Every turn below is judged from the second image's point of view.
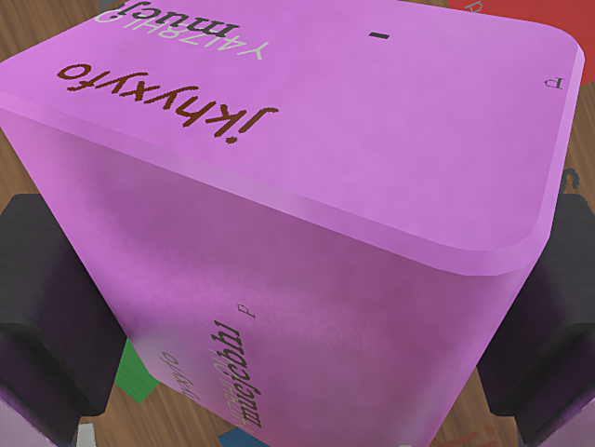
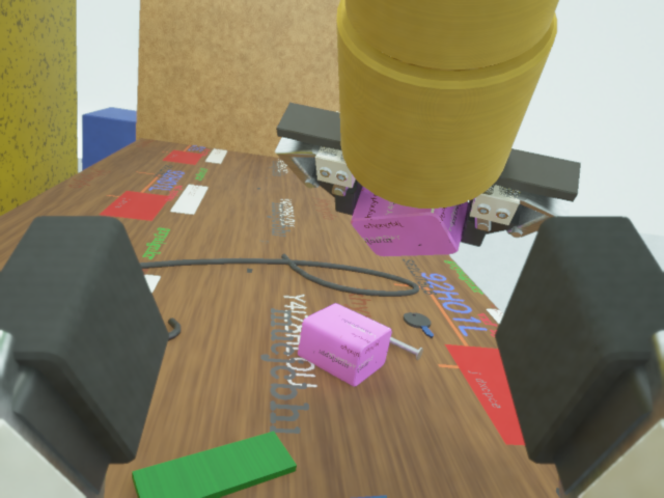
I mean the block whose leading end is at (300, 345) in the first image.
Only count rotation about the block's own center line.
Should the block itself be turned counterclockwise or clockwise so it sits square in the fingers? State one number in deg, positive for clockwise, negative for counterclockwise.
+29

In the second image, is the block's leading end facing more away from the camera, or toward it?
Toward

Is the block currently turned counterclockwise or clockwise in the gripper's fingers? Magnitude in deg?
Counterclockwise, 29 degrees
